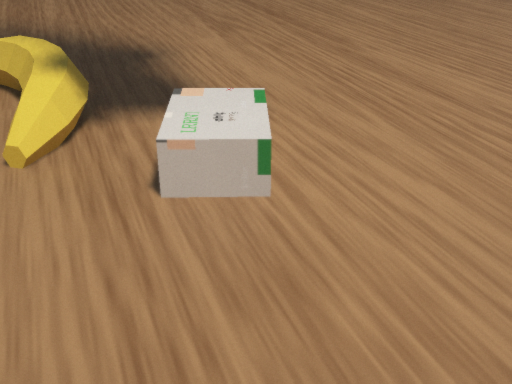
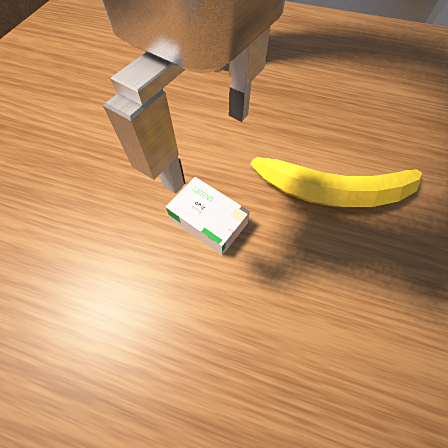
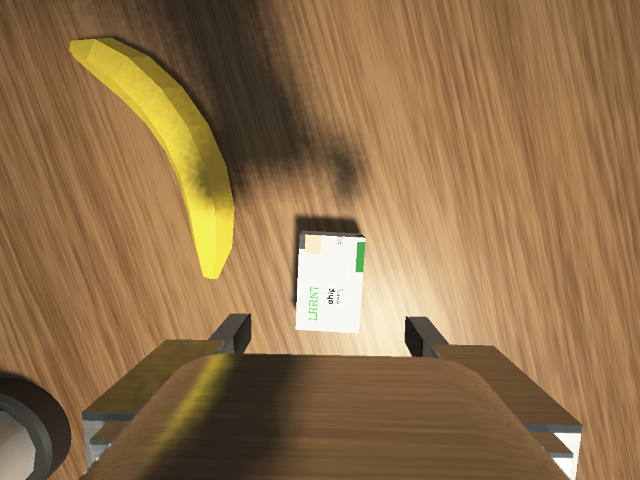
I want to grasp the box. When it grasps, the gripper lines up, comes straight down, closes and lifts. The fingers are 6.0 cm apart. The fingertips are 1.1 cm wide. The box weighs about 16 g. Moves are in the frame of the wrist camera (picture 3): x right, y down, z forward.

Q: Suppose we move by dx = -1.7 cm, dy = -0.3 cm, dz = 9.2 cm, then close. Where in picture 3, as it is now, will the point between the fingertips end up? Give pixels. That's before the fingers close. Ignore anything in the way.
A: (300, 285)

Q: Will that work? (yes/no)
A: no
